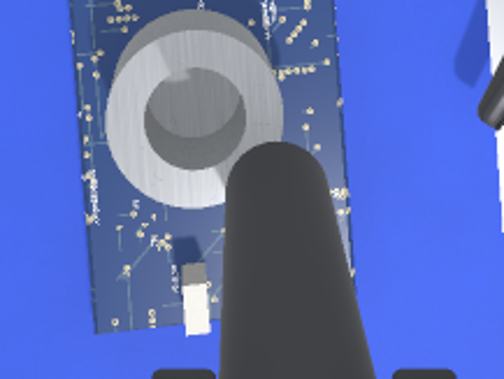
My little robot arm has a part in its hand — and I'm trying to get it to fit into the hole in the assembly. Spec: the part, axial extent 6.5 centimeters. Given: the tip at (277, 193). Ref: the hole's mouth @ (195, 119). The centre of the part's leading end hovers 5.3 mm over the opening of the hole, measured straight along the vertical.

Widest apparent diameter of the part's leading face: 104 px
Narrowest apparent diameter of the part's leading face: 103 px
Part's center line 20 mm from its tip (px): (283, 256)
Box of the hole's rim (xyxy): [143, 67, 246, 170]
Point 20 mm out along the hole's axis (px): (198, 168)
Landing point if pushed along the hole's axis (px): (273, 179)
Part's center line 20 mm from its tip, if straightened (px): (294, 256)

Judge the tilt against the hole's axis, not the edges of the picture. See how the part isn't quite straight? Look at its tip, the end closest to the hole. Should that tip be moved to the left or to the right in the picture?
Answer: Left

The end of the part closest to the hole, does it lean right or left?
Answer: It leans right.

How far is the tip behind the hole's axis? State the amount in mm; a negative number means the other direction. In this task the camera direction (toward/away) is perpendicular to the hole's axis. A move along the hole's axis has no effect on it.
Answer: 12.8

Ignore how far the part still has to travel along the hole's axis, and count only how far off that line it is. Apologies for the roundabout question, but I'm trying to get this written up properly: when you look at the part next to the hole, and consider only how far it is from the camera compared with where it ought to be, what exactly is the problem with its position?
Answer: It's too far from the camera

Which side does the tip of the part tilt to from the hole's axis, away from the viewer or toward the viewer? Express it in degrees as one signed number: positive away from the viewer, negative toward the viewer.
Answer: 1

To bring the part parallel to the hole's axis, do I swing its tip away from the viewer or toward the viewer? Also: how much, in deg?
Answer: 1° toward
